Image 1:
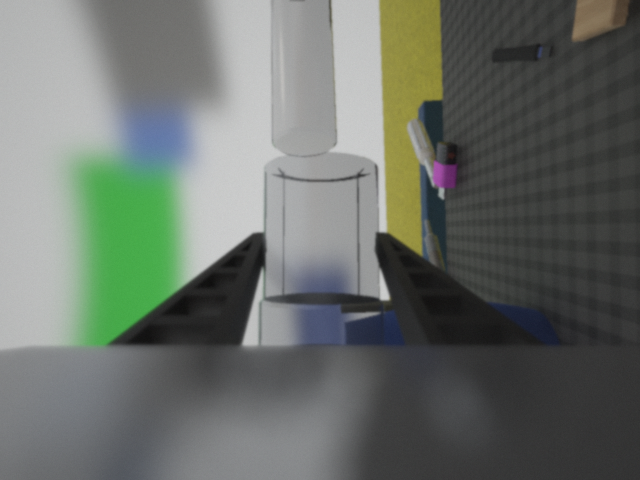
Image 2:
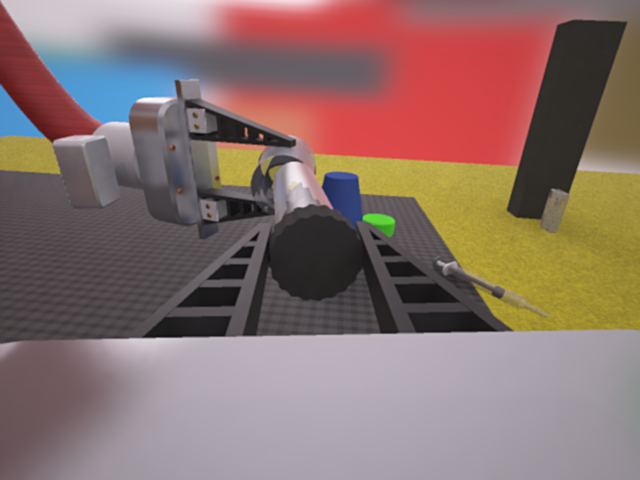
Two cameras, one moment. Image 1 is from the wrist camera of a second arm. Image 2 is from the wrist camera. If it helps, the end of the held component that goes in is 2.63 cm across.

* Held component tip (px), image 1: [304, 144]
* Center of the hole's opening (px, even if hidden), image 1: [320, 169]
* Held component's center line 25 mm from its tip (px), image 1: [303, 88]
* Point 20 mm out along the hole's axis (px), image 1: [320, 117]
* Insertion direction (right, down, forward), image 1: [0.00, 1.00, -0.07]
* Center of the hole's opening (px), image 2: [283, 187]
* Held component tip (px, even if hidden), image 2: [294, 183]
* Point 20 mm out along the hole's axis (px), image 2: [281, 197]
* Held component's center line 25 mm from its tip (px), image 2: [297, 194]
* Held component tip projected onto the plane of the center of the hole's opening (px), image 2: [295, 177]
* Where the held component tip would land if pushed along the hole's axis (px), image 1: [304, 174]
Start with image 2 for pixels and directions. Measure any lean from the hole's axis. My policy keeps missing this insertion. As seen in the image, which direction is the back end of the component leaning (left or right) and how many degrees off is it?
Right, 5 degrees
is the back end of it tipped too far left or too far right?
right
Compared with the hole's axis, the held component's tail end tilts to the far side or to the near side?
Near side
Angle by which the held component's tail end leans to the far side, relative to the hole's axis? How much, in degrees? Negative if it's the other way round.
-3
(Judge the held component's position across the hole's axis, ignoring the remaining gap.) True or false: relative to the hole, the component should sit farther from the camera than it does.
True
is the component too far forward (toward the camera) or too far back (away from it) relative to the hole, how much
too far forward, 7.7 mm
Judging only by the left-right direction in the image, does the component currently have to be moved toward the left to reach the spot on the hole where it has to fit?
Yes
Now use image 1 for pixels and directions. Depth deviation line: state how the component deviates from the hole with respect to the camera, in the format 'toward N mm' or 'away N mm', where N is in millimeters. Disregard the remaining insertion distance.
away 7.9 mm
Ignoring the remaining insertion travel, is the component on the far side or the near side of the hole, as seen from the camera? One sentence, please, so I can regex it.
It is on the far side.
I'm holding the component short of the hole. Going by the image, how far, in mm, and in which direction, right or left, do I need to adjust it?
6.3 mm, right
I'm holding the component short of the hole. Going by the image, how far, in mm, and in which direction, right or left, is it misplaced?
6.3 mm, left
